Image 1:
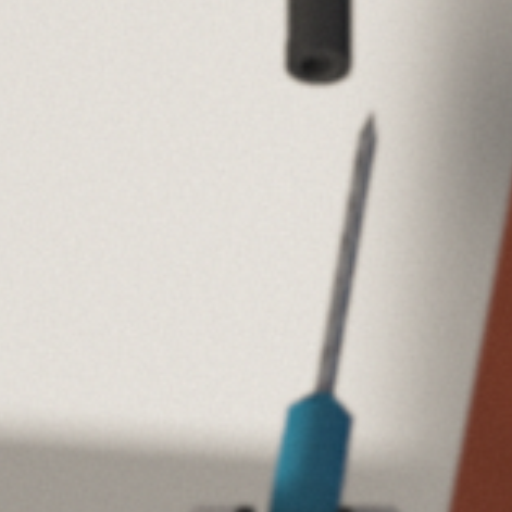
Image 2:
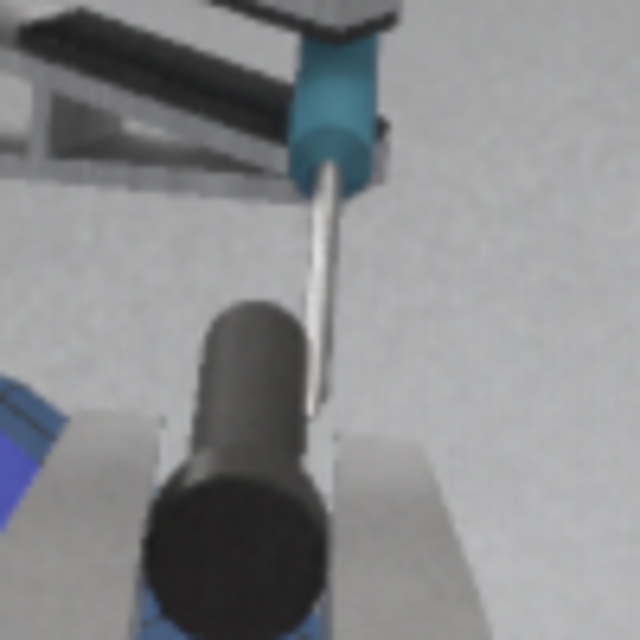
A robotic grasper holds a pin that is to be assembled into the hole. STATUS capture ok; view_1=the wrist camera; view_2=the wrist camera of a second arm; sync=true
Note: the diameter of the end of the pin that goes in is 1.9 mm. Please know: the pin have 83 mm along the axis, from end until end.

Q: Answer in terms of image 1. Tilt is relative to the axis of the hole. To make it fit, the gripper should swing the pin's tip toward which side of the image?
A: Left
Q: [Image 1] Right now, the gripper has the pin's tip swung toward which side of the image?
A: Right
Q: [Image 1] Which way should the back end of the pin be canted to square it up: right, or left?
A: It should be canted right.
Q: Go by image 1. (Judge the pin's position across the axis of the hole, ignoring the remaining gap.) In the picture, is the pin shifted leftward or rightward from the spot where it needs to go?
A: It's shifted rightward.
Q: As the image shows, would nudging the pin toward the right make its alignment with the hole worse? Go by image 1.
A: Yes
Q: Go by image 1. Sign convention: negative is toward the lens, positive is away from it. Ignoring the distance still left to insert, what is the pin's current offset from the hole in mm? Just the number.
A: 3.5
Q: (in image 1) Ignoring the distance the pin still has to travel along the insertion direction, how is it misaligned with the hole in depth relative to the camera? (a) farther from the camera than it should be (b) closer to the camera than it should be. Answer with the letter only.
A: a
